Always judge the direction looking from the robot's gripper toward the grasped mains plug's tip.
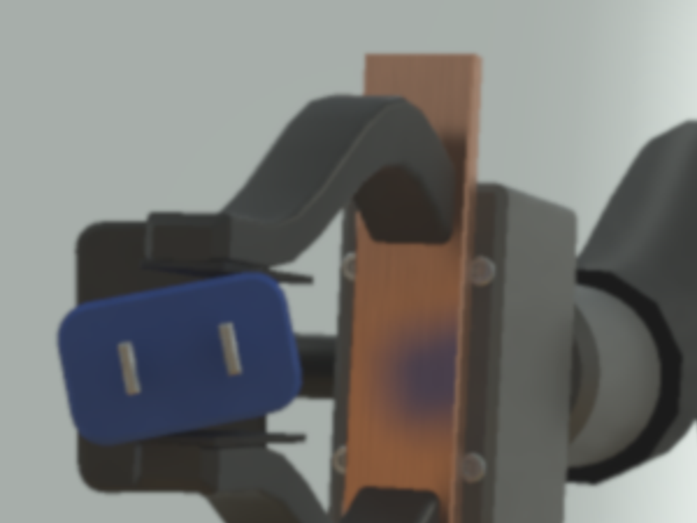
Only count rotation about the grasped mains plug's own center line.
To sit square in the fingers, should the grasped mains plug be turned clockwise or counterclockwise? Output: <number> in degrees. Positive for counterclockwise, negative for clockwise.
14
